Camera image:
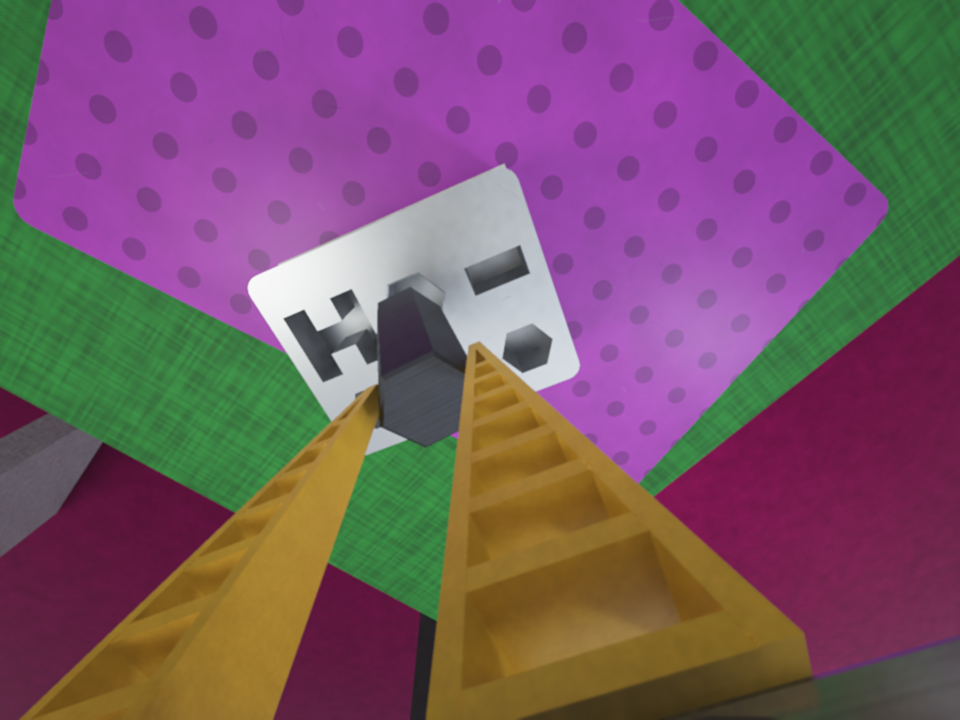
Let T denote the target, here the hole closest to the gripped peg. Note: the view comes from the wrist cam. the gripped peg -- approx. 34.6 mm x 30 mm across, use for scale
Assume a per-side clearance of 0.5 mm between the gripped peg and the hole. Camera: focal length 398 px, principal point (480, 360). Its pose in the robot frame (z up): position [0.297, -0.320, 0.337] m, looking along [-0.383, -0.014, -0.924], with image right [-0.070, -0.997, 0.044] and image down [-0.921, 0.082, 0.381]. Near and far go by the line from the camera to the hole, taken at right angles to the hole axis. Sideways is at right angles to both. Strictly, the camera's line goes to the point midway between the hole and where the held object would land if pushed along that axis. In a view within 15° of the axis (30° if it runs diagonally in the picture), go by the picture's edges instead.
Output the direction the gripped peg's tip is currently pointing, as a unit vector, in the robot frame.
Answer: [0.04, 0.20, -0.98]
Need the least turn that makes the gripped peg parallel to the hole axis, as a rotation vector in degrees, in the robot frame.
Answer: [-11, 2, 0]
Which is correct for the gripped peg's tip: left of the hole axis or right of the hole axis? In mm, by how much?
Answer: Left, 0.2 mm
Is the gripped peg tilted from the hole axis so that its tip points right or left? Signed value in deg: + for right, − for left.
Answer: -11
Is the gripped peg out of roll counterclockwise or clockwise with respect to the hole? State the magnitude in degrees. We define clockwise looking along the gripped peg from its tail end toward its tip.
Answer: Counterclockwise, 1°
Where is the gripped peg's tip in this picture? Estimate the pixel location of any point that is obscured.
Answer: (408, 320)
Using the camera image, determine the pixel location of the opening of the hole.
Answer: (415, 305)
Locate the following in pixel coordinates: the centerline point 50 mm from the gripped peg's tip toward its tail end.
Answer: (418, 360)
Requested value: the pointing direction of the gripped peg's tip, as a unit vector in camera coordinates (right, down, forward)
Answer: [-0.24, -0.40, 0.89]
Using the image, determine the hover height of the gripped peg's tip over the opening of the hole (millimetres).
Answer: 31.2 mm
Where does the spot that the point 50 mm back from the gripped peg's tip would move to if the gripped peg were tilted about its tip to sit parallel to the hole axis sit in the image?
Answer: (392, 358)
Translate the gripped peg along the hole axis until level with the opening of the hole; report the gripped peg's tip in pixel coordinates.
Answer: (414, 304)
